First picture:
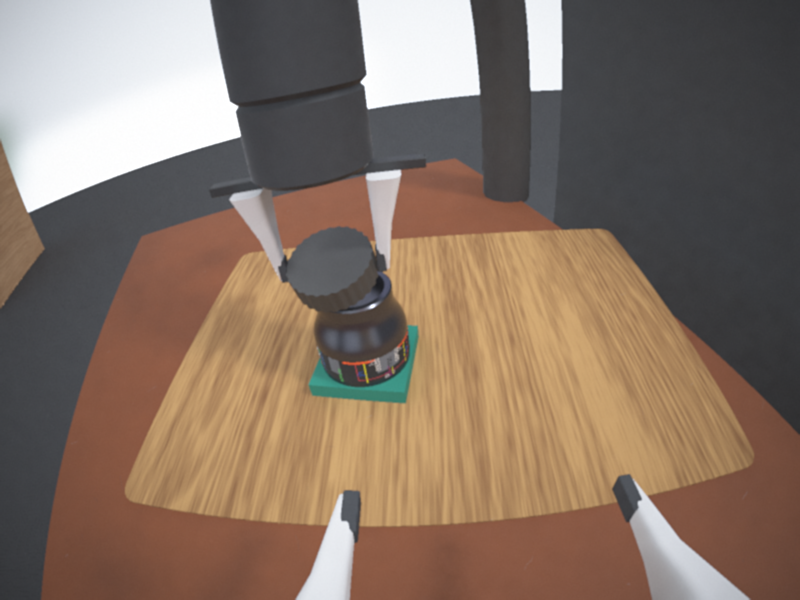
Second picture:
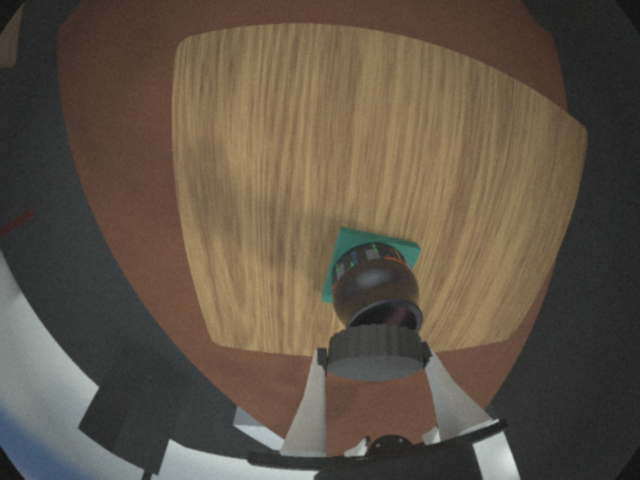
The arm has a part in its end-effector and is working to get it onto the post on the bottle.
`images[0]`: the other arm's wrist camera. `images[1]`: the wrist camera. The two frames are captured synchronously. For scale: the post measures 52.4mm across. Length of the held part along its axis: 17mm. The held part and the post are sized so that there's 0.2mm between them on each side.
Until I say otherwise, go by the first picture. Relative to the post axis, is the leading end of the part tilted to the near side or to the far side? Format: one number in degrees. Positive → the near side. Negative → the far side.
-15.8
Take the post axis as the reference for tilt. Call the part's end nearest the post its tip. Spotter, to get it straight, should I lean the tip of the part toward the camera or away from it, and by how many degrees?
Toward the camera, 15.8°
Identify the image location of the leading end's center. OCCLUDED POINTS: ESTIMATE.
(336, 276)
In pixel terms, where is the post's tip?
(352, 287)
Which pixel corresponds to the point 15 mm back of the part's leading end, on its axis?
(329, 261)
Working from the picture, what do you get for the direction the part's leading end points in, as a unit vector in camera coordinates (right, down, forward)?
[0.19, 0.57, 0.80]
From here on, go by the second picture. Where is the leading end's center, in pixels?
(375, 344)
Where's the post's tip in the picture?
(385, 330)
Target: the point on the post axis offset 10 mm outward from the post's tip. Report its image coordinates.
(388, 342)
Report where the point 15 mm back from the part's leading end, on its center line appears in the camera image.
(374, 367)
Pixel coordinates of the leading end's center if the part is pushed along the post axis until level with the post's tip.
(372, 331)
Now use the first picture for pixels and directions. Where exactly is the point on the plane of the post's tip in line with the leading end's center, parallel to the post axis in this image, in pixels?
(339, 289)
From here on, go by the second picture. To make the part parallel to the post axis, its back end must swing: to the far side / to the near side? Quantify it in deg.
near side, 14.3°
